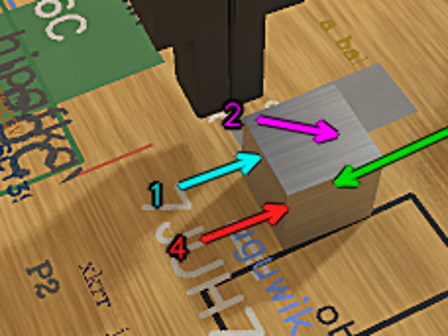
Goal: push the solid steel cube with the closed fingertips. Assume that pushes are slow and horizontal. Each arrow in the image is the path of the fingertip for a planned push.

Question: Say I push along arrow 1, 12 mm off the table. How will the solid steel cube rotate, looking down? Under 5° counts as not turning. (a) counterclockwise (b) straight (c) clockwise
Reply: c
